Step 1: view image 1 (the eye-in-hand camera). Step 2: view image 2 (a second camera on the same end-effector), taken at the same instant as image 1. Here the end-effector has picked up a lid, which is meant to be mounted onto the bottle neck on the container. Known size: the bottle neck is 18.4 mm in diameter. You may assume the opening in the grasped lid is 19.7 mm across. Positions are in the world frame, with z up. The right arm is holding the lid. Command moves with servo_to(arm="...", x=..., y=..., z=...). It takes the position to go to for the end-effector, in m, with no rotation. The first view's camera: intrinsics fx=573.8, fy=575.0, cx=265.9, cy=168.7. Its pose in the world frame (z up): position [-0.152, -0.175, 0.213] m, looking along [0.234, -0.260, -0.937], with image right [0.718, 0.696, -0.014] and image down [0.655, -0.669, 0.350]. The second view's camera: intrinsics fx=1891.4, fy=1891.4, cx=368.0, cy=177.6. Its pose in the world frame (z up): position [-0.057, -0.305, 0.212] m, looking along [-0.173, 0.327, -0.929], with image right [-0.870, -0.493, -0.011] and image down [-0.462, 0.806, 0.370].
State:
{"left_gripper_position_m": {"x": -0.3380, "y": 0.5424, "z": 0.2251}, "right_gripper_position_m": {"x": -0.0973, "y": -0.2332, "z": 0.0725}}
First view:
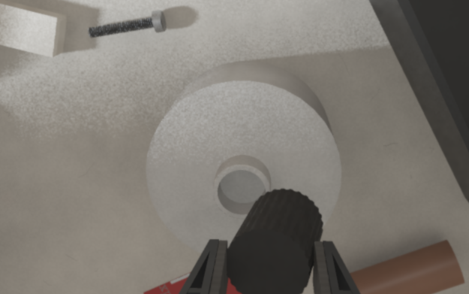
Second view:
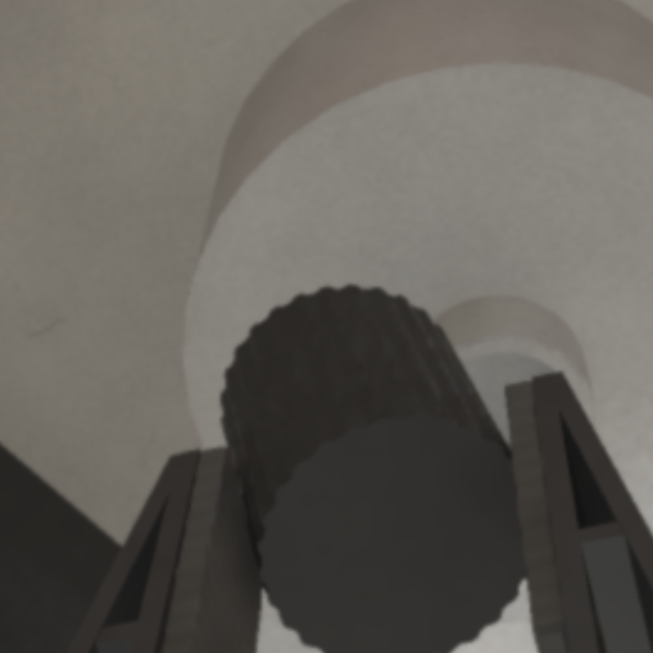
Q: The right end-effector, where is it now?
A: {"x": -0.0973, "y": -0.2332, "z": 0.0725}

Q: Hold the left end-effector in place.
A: servo_to(arm="left", x=-0.3380, y=0.5424, z=0.2251)
